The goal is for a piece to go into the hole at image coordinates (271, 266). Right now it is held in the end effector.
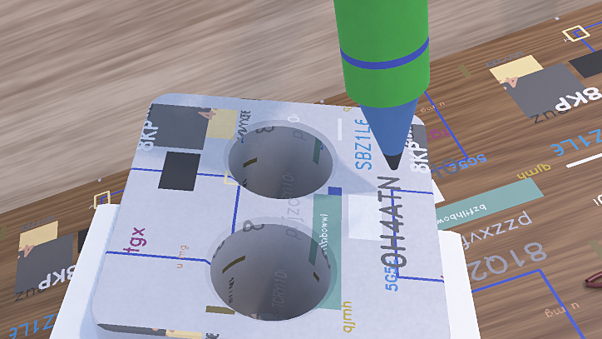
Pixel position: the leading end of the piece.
[394, 167]
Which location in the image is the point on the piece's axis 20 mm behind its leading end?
[386, 77]
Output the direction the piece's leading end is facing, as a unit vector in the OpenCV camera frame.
[0.20, 0.68, 0.70]
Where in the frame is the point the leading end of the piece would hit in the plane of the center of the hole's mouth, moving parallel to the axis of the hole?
[387, 193]
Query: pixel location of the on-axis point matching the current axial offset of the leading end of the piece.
[273, 240]
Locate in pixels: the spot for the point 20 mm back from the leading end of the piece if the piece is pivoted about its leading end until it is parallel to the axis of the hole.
[416, 79]
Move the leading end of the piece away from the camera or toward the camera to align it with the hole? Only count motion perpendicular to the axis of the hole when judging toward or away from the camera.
toward
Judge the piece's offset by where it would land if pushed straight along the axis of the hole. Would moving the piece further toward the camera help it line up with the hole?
Yes
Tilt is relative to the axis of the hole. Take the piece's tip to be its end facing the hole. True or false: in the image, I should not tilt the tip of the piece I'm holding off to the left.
False
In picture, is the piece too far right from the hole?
Yes
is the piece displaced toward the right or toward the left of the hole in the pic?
toward the right
